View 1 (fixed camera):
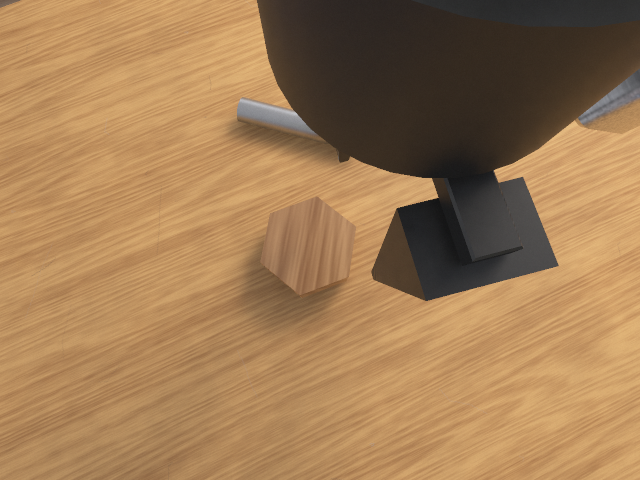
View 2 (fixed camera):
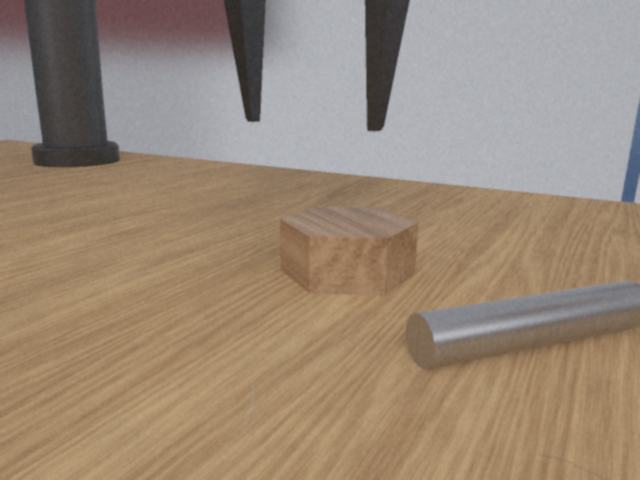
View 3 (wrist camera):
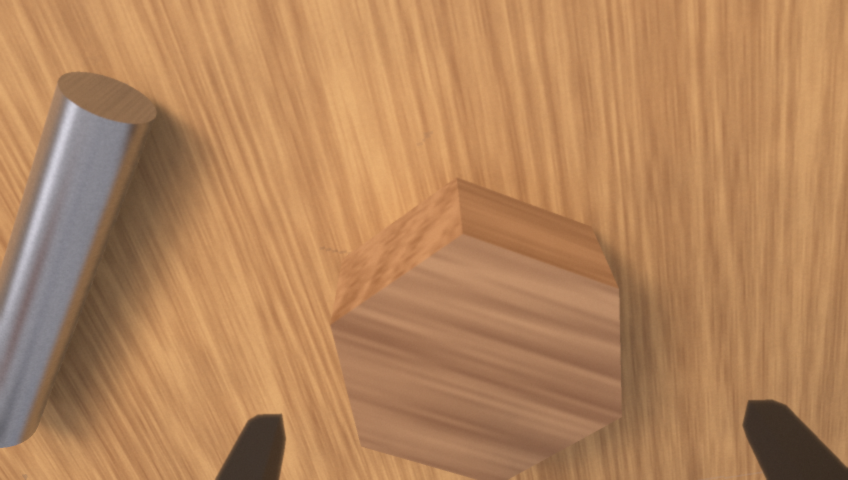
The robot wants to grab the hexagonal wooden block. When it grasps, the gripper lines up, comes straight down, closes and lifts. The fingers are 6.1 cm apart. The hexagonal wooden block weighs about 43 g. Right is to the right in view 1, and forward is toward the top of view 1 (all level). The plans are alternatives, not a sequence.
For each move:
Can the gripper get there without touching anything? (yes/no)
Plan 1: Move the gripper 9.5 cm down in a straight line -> no
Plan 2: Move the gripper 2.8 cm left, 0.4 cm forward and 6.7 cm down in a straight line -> no
